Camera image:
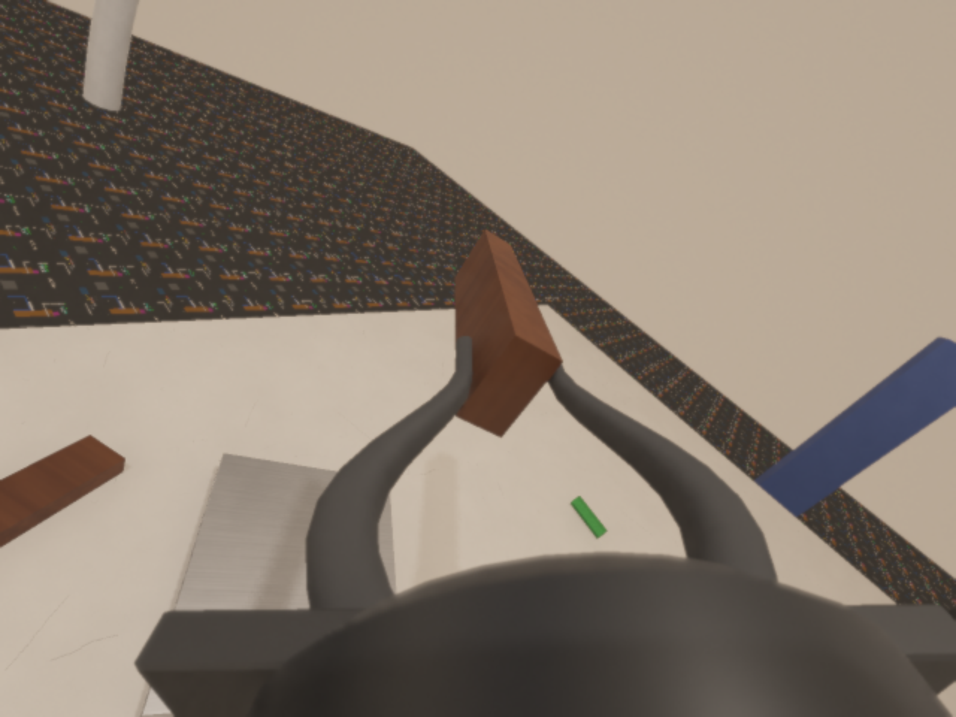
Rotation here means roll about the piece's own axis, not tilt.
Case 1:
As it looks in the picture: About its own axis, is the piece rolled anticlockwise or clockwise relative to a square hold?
Clockwise
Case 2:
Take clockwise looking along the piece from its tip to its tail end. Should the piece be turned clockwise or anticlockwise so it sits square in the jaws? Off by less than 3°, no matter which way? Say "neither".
Clockwise
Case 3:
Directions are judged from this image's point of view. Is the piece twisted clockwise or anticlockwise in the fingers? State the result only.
Clockwise
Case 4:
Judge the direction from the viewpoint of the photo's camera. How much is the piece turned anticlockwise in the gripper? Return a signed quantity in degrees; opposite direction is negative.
-31
